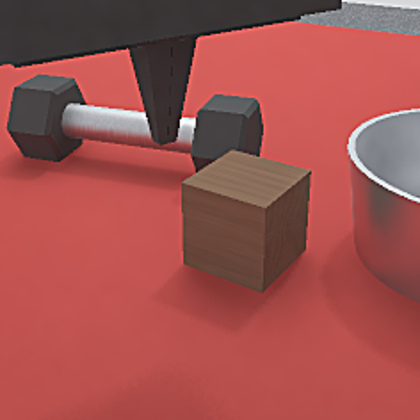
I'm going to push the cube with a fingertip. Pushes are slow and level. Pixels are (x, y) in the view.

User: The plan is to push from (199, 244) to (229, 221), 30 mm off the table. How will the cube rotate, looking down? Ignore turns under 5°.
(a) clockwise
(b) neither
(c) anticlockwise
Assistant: b
